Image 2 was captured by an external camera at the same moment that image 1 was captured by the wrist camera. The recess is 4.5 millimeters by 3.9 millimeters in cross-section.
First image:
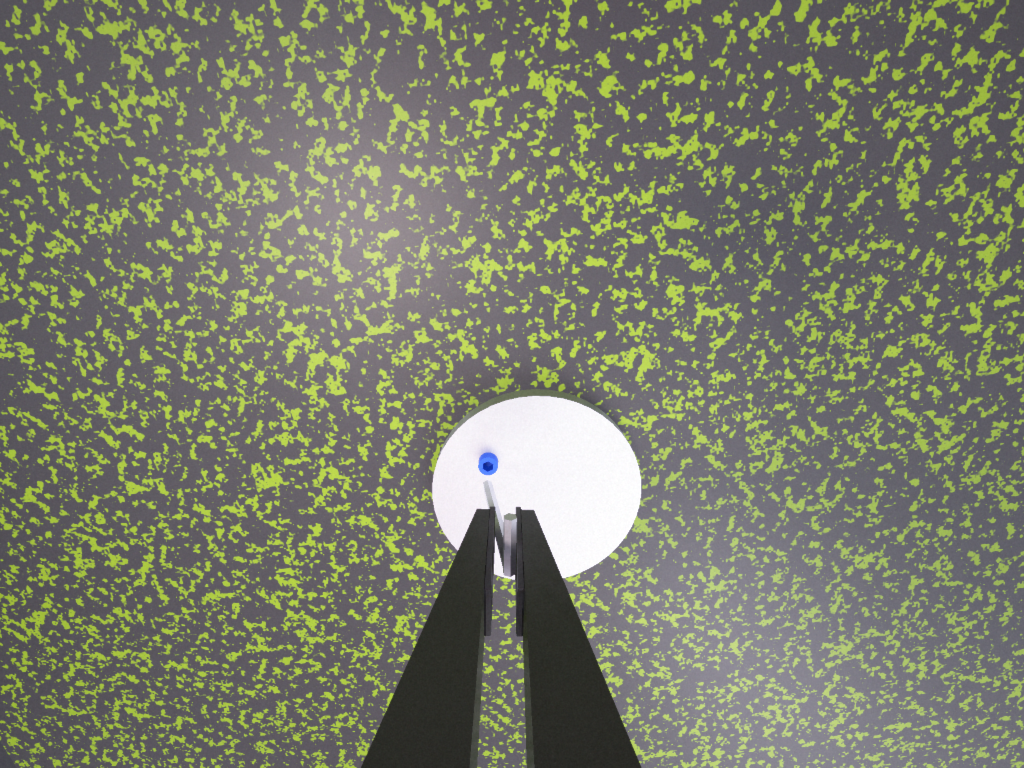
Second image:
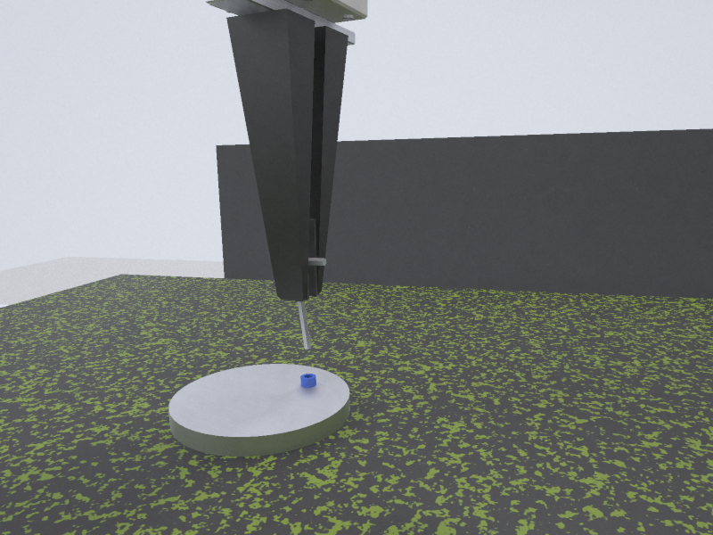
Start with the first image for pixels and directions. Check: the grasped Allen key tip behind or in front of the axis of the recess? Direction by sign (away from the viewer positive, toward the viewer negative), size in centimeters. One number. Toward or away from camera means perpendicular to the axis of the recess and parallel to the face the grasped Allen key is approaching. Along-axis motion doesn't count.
-0.07
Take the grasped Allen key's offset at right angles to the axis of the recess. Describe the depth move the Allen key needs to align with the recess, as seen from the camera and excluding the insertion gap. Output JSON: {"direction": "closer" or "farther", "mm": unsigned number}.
{"direction": "farther", "mm": 0.7}
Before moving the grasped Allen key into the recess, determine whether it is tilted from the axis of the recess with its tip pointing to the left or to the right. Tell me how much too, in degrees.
10 deg left
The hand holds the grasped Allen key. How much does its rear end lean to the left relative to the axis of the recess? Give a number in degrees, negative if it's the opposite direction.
-10
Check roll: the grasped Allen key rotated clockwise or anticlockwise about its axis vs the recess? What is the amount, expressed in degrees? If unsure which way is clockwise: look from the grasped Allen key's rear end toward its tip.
5 deg anticlockwise
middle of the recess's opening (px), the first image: [488, 466]
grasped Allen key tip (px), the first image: [487, 484]
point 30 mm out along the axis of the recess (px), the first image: [484, 509]
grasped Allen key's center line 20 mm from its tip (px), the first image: [495, 516]
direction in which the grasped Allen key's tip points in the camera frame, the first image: [-0.17, -0.31, 0.93]
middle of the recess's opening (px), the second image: [308, 376]
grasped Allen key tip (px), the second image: [308, 347]
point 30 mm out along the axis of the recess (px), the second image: [306, 316]
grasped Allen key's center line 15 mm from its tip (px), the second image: [303, 319]
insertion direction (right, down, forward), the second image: [0.02, 0.98, 0.18]
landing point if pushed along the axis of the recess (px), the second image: [309, 376]
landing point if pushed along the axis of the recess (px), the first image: [488, 465]
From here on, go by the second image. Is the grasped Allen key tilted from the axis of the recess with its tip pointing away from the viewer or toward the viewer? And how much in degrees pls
8 deg away
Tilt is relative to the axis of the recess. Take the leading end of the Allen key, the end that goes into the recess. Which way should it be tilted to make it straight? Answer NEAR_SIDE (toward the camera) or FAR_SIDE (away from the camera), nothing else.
NEAR_SIDE
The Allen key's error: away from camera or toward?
Toward the camera.
